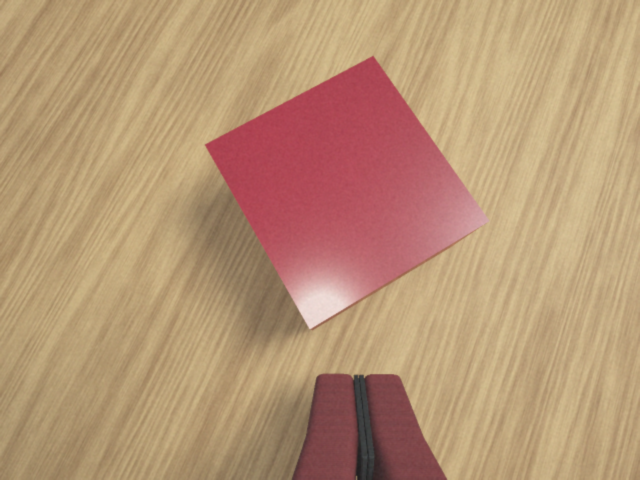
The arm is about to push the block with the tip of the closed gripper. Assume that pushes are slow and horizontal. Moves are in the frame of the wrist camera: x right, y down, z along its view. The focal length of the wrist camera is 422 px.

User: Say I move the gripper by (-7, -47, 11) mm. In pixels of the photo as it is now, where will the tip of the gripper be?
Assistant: (328, 220)

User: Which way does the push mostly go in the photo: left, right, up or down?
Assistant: up

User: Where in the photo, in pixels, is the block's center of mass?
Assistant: (340, 202)

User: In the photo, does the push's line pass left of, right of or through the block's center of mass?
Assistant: Left of it

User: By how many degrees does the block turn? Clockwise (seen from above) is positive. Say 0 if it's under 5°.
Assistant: 32

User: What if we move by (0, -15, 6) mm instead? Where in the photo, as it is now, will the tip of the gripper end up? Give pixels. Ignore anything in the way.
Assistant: (355, 333)

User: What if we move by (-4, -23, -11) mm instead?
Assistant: (344, 316)
